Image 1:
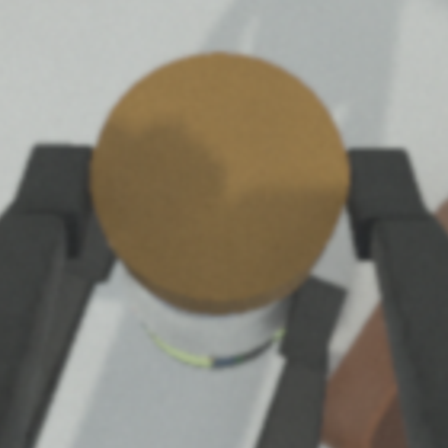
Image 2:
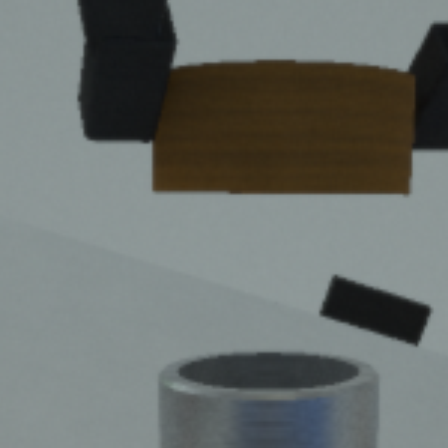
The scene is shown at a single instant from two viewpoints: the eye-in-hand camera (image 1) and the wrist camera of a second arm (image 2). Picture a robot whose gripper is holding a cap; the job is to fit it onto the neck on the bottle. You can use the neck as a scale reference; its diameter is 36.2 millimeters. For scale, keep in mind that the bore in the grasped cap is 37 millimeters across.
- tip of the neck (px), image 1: (212, 226)
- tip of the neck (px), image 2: (268, 369)
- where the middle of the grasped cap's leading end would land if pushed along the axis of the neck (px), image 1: (220, 234)
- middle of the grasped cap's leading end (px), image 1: (219, 197)
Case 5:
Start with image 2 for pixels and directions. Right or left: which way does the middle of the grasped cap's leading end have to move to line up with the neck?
left
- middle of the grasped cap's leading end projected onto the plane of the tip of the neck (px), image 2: (280, 370)
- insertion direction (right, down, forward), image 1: [0.00, 0.39, 0.92]
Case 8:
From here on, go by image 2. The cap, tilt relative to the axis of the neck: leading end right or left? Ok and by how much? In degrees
0°
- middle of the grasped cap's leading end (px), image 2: (281, 193)
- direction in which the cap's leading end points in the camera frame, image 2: [-0.01, 0.98, 0.22]
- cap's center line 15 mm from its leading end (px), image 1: (219, 172)
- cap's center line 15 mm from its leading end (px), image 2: (282, 92)
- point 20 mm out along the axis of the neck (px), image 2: (268, 245)
